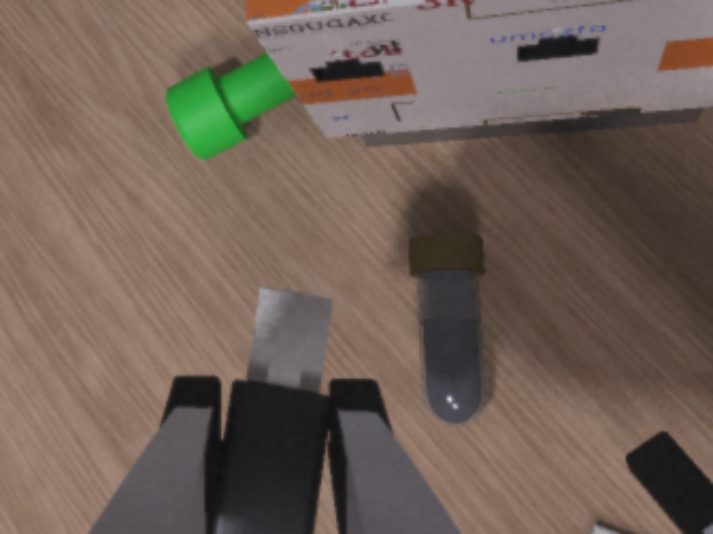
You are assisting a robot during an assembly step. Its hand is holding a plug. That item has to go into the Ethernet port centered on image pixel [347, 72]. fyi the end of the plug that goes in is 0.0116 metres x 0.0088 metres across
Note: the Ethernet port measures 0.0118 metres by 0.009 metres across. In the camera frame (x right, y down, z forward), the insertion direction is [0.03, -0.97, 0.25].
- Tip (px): (296, 294)
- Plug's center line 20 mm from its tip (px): (277, 419)
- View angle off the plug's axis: 84 deg
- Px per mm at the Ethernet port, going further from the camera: 2.0
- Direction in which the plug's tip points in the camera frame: [0.18, -0.97, 0.19]
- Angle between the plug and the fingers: 69 deg
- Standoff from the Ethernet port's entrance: 41.4 mm
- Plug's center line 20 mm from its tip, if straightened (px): (297, 421)
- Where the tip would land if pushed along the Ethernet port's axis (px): (293, 57)
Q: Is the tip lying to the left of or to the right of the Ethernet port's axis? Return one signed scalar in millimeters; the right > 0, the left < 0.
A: -9.4
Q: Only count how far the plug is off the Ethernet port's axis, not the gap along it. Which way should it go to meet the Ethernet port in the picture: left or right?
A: Right
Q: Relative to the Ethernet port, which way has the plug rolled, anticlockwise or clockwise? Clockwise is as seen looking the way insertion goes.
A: Clockwise
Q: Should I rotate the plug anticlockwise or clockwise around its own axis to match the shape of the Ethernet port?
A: Anticlockwise
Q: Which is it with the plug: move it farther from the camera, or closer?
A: Move it farther from the camera, 8.3 mm.
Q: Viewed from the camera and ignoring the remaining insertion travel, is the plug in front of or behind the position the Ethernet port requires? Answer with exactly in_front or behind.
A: in_front
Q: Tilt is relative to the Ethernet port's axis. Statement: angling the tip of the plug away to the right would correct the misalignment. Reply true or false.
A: false
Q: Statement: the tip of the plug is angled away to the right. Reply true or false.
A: true
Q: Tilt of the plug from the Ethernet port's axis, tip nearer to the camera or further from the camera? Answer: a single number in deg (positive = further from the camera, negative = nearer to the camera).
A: -2
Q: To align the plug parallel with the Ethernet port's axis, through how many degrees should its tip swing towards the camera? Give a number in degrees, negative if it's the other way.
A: -2
